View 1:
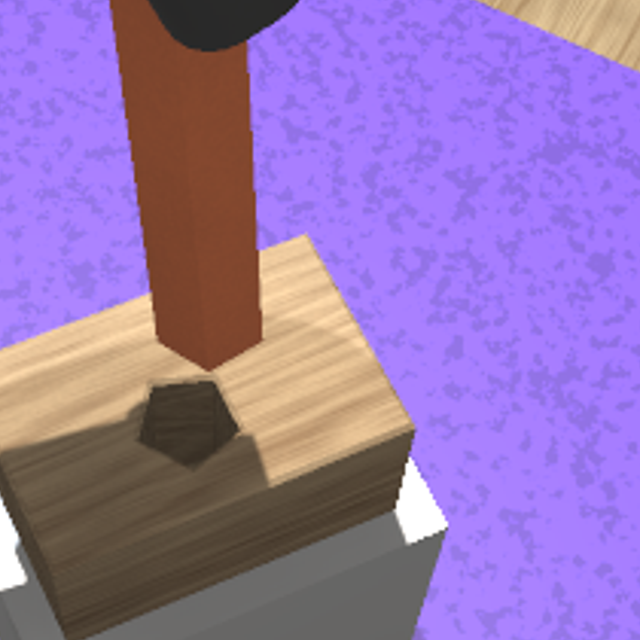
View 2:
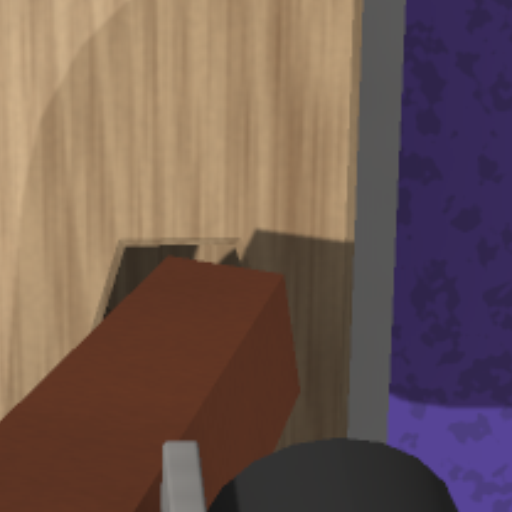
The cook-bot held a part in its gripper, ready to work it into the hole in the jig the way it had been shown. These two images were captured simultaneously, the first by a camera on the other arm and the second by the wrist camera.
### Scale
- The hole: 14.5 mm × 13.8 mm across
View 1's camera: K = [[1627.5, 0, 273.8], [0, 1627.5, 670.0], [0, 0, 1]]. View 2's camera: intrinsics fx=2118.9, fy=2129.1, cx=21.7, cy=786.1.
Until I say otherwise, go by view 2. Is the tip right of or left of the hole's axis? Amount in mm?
right, 2.2 mm
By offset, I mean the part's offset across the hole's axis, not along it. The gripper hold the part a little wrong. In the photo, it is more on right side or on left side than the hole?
Right side
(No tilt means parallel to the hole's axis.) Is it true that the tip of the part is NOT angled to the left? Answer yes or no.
yes
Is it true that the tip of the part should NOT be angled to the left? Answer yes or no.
no
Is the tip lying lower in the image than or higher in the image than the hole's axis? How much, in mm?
higher, 2.6 mm
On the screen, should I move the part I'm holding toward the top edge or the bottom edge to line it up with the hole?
bottom
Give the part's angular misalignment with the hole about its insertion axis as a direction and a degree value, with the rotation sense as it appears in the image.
clockwise 8 deg
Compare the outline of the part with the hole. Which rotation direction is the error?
Clockwise
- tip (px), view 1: (210, 328)
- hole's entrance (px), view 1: (187, 418)
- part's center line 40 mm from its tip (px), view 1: (187, 80)
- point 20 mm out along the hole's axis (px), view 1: (185, 343)
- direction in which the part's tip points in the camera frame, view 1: [0.03, 0.46, 0.89]
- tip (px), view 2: (213, 345)
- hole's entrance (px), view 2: (179, 322)
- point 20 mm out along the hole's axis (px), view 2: (180, 367)
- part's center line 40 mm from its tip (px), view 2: (121, 477)
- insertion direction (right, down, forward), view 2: [0.06, -0.37, 0.93]
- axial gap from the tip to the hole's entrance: 25.3 mm
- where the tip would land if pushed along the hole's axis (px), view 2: (207, 291)
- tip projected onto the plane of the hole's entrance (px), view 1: (210, 425)
